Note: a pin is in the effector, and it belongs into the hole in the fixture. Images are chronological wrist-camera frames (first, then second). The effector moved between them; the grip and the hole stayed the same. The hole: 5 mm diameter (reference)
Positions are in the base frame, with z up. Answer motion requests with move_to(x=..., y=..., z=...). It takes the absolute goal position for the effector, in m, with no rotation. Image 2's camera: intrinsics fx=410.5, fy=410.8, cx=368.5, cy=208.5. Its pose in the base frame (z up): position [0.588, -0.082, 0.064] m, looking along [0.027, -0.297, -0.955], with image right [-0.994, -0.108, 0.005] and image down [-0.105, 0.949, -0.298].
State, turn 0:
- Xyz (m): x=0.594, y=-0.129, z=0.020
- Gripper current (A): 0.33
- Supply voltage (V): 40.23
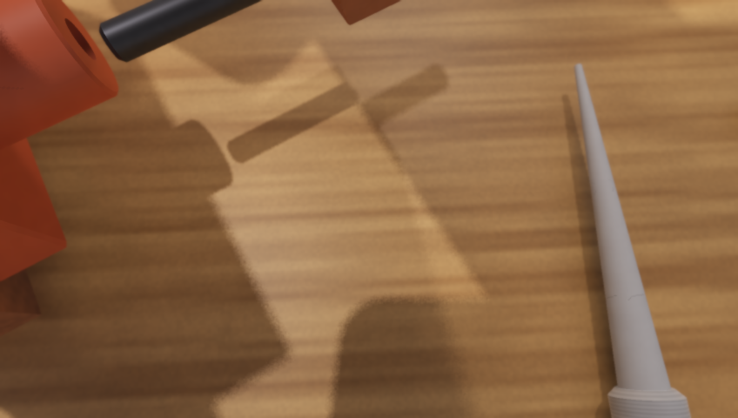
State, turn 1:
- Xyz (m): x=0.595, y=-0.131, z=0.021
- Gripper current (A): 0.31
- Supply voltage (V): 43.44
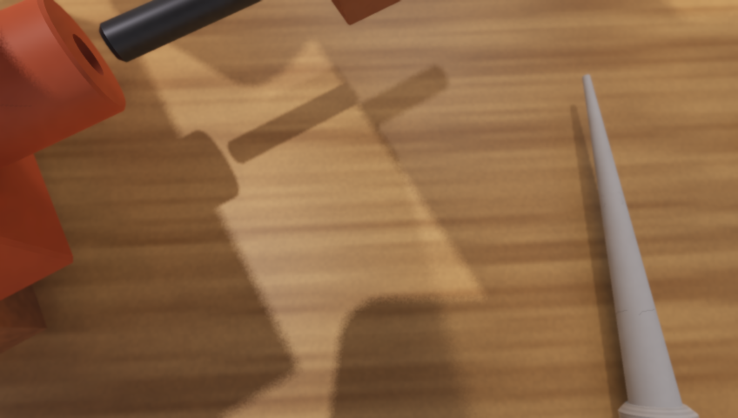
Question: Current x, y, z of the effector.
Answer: x=0.595, y=-0.131, z=0.021
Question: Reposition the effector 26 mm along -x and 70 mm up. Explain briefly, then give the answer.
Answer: Now at x=0.595, y=-0.131, z=0.021
Move by x=-0.026, y=0.000, z=0.070
x: 0.595 - 0.026 = 0.569
y: -0.131 + 0.000 = -0.131
z: 0.021 + 0.070 = 0.091
Answer: move_to(x=0.569, y=-0.131, z=0.091)
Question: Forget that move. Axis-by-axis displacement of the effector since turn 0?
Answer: x=0.001, y=-0.002, z=0.001
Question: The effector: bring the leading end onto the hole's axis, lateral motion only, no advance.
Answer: move_to(x=0.595, y=-0.131, z=0.021)
